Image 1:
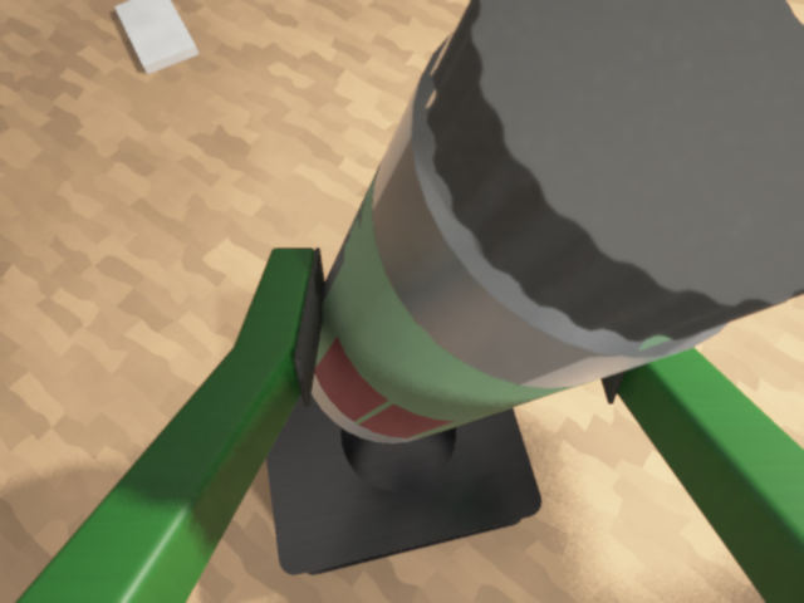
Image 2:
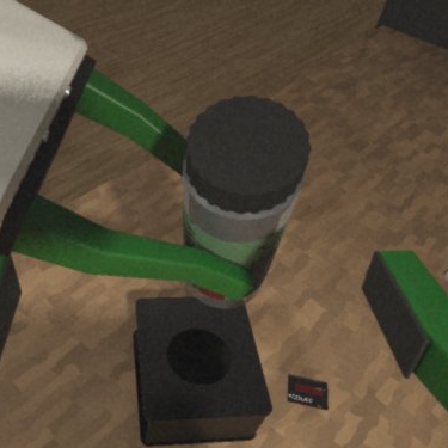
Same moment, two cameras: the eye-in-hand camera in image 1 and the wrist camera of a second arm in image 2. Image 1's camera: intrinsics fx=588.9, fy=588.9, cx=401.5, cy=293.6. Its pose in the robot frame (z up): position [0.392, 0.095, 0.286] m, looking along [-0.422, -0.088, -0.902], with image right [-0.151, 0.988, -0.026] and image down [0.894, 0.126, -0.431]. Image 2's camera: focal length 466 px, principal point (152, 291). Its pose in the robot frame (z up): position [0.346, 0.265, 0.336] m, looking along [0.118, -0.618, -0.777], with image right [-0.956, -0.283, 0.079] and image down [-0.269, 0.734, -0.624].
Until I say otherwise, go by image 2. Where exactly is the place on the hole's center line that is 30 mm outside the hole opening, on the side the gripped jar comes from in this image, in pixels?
(205, 332)

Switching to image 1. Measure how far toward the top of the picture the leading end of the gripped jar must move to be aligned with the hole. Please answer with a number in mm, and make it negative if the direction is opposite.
0

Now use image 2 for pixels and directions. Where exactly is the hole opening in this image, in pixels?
(199, 355)

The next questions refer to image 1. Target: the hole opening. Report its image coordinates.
(398, 430)

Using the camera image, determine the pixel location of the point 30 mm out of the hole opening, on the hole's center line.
(395, 412)

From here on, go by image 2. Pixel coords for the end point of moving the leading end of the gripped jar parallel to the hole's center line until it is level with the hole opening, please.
(198, 355)

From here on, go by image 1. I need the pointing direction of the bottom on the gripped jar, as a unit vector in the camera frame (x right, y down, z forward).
[-0.28, 0.32, 0.90]

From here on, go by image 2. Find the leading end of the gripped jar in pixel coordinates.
(223, 272)

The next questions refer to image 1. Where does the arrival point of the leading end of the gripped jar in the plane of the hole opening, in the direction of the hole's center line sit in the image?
(398, 431)

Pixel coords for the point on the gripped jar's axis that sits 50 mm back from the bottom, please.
(456, 292)

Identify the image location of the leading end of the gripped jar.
(388, 354)

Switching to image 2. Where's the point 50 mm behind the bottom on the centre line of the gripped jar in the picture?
(231, 228)

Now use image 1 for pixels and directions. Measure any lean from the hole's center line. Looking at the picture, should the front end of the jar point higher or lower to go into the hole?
lower

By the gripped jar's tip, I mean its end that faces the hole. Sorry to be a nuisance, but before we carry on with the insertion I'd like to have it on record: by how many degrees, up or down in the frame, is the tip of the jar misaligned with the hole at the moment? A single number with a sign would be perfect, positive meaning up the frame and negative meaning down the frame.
+6°

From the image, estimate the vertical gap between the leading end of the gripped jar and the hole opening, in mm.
93 mm

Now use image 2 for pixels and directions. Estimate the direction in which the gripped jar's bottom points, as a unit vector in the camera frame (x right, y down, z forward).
[0.06, 0.38, 0.92]

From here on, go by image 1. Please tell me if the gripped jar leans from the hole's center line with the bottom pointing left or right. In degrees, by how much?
left, 18°

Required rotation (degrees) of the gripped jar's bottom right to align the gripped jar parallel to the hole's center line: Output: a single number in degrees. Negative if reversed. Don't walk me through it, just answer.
18

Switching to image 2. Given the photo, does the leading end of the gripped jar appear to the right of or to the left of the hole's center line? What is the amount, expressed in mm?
0 mm
